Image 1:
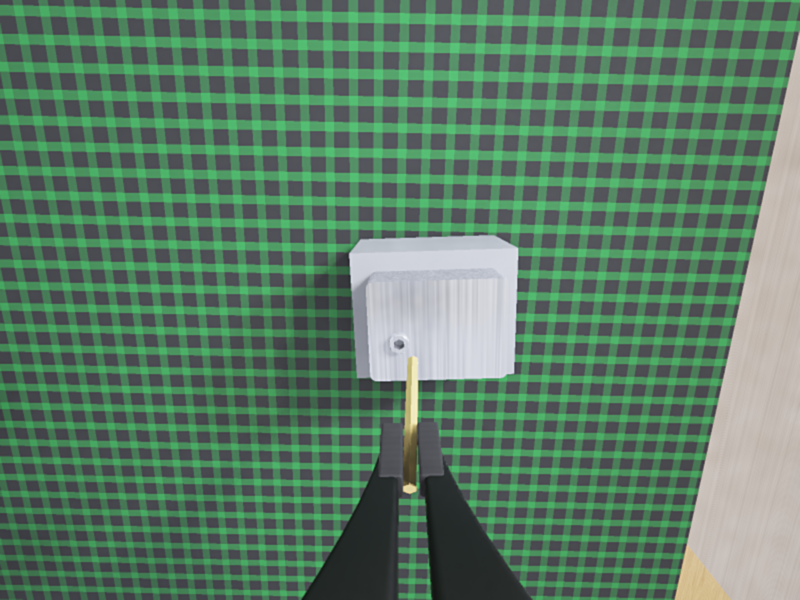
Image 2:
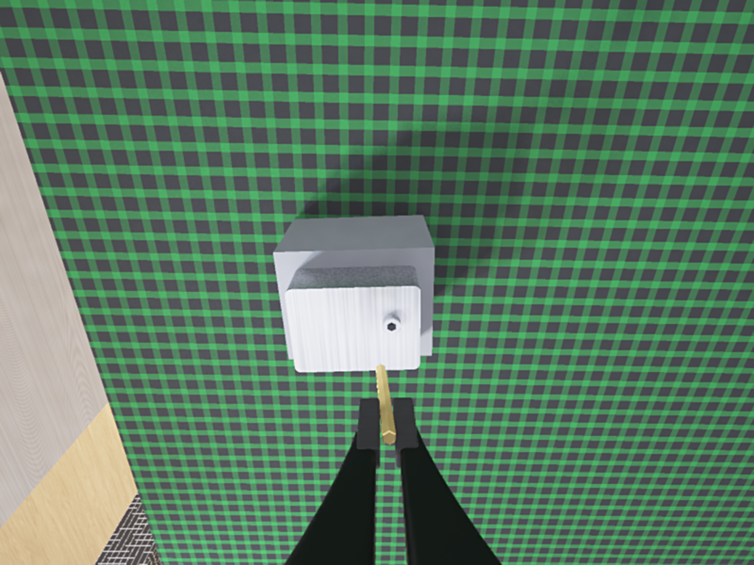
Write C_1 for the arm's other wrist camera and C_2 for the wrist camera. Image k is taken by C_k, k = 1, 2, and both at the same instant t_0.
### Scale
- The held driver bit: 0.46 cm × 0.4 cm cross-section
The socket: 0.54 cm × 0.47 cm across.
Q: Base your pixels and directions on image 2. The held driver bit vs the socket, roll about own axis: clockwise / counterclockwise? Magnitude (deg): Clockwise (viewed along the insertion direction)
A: 0 degrees

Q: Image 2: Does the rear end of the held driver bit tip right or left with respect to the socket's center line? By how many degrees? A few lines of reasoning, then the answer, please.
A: Tip at (380,368)
50 mm back along its center line: (387,425)
If it were straight, that would be at (381,463)
The difference has a component of 7.3 px right
At about 3.16 px/mm, that's 7.3 / 3.16 = 2.3 mm
Its rear end leans asin(2.3 / 50) = 3° that way, so its tip points left
Answer: Right, 3 degrees

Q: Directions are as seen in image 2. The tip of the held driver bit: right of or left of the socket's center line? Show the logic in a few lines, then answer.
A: Tip at (380,368), socket at (391,326)
Gap along the axis ≈ 27.9 mm
Pushed straight in, it lands at (380,333)
Its miss has a component of 11.7 px left
Scale that way ≈ 2.04 px/mm
Offset = 11.7 / 2.04 = 5.7 mm
Answer: Left

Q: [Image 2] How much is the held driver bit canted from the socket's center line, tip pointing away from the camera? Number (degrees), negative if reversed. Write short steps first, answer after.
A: Tip at (380,368)
50 mm back along its center line: (387,425)
If it were straight, that would be at (381,463)
The difference has a component of 33.0 px toward the camera
At about 2.33 px/mm, that's 33.0 / 2.33 = 14.2 mm
Its rear end leans asin(14.2 / 50) = 16° that way, so its tip points away from the camera
Answer: 16

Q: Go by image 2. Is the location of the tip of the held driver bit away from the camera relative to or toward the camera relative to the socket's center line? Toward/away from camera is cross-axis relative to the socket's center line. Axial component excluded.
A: Away

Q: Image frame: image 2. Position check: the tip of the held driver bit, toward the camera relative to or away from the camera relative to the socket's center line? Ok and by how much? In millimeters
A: Away, 3.6 mm
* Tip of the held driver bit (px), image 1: (412,359)
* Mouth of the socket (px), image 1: (399,344)
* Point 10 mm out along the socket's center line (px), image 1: (398,352)
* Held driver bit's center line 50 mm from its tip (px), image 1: (410,465)
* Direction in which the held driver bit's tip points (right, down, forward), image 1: [0.04, -0.51, 0.86]
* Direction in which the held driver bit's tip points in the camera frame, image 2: [-0.04, -0.15, 0.99]
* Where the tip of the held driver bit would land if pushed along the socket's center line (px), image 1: (411,336)
